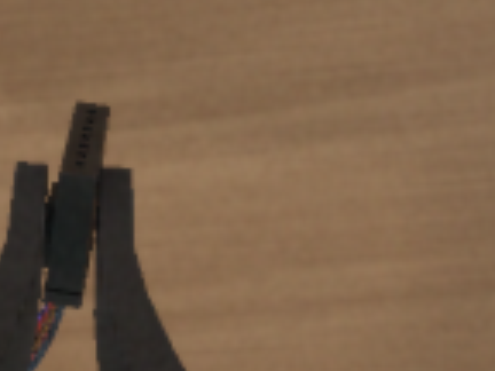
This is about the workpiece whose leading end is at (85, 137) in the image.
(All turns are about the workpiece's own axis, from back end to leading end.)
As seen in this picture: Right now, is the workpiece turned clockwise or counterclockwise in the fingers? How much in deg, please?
Clockwise, 5°
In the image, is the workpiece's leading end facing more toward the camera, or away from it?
Toward
